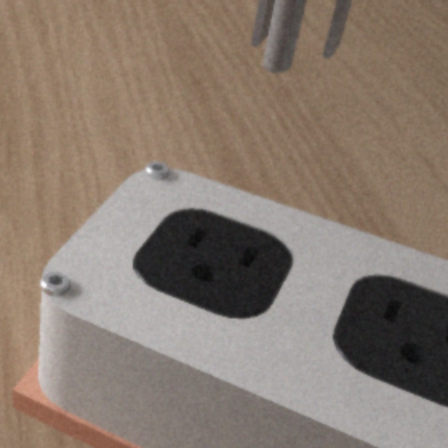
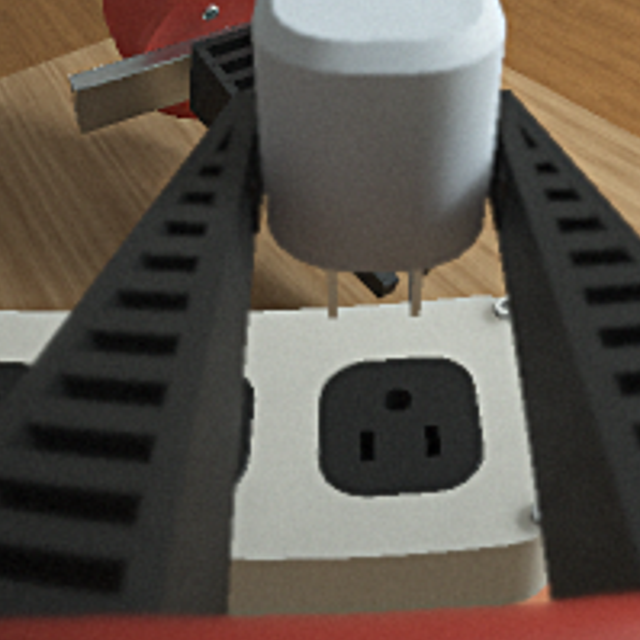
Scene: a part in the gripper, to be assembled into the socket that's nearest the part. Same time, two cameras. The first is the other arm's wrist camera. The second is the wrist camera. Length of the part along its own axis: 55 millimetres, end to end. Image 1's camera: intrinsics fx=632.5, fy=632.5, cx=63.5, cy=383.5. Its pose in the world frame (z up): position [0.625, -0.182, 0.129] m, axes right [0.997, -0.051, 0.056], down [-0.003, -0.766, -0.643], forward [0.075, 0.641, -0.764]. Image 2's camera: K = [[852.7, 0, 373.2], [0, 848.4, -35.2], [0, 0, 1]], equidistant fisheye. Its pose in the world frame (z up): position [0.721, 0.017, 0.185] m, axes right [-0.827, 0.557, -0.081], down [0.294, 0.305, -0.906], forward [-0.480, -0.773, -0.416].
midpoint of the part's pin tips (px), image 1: (286, 56)
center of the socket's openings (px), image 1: (214, 258)
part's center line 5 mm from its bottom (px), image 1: (293, 25)
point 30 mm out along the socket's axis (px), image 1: (252, 134)
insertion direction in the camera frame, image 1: [-0.06, 0.64, 0.76]
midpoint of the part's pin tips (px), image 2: (372, 282)
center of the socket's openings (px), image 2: (398, 422)
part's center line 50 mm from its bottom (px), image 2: (377, 14)
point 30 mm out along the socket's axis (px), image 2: (388, 329)
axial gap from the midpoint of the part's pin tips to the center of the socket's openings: 44 mm
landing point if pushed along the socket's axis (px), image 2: (391, 429)
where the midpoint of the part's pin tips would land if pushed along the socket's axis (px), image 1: (223, 257)

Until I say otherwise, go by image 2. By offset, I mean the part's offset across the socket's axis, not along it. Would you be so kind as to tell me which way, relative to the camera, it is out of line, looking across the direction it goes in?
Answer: Toward the camera

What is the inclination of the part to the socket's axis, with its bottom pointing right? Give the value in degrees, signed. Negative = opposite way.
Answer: -5

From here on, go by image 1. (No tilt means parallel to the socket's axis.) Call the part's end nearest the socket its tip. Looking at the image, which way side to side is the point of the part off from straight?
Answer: Right
